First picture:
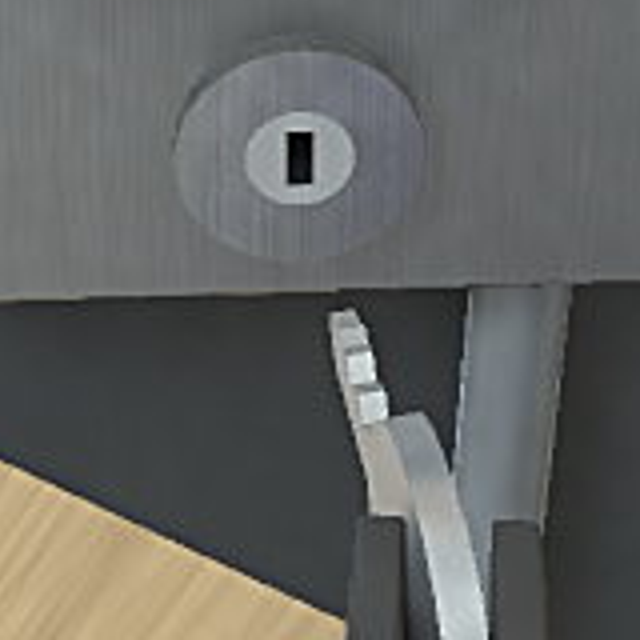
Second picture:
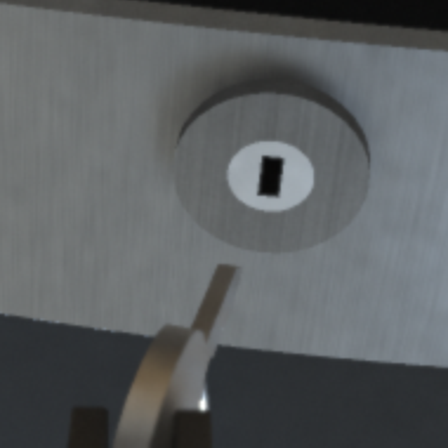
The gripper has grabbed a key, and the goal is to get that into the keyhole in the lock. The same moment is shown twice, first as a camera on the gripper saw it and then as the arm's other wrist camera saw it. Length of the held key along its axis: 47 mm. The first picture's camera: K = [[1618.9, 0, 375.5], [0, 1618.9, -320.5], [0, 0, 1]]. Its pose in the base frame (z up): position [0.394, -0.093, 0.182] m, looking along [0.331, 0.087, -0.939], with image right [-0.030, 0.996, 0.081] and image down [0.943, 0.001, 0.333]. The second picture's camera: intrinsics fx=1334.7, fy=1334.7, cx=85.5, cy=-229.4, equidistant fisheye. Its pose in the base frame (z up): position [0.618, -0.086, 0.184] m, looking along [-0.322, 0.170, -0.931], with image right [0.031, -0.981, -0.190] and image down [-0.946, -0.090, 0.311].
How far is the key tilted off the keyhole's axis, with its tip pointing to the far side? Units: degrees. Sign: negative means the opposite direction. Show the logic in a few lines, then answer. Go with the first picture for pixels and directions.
If it were straight, the key would be seen about 41° from end-on
It's seen about 43° from end-on
Its rear end leans 43 - 41 = 2° to the far side, so its tip points to the near side
Final answer: -2
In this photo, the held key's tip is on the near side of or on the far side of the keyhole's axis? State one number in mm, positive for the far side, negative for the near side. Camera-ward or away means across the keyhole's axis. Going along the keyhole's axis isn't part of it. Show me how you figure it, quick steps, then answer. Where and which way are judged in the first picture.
The first picture: tip at [342, 319], keyhole at [299, 158]
The second picture: tip at [231, 270], keyhole at [270, 176]
Let g be the gap along the axis, d the offset away from the first picture's camera, and s the offset to the right in the first picture
s ≈ 3.2 mm
In the first picture it looks 15.6 mm out along the axis: 0.59 g + 0.81 d - 0.01 s = 15.6
In the second picture it looks 12.6 mm out along the axis: 0.58 g - 0.81 d + 0.07 s = 12.6
Solving: g = 23.9 mm, d = 1.9 mm
Final answer: 1.9
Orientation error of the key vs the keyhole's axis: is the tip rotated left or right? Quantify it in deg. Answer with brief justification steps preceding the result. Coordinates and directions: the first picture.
Tip at [342, 319]
30 mm back along its center line: [416, 573]
If it were straight, that would be at [364, 577]
The difference has a component of 52.1 px right
At about 12.21 px/mm, that's 52.1 / 12.21 = 4.3 mm
Its rear end leans asin(4.3 / 30) = 8° that way, so its tip points left
Final answer: left, 8 degrees
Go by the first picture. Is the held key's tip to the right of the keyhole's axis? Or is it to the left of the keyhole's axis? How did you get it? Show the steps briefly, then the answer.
Tip at [342, 319], keyhole at [299, 158]
Gap along the axis ≈ 23.9 mm
Pushed straight in, it lands at [329, 170]
Its miss has a component of 28.4 px right
Scale that way ≈ 8.88 px/mm
Offset = 28.4 / 8.88 = 3.2 mm
Final answer: right
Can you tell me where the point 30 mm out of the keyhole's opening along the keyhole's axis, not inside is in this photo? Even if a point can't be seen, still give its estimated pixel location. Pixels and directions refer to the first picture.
[311, 351]
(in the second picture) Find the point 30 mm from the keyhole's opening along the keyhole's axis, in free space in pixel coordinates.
[252, 314]
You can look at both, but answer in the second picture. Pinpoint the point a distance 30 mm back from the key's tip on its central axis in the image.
[164, 432]
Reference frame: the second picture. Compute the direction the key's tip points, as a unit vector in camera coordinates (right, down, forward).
[0.33, -0.29, 0.90]
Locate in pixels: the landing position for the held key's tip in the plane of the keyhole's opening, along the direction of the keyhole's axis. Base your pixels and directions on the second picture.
[248, 164]
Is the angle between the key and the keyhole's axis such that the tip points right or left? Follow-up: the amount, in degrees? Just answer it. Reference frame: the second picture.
right, 8 degrees
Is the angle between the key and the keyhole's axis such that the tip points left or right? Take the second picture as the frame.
right
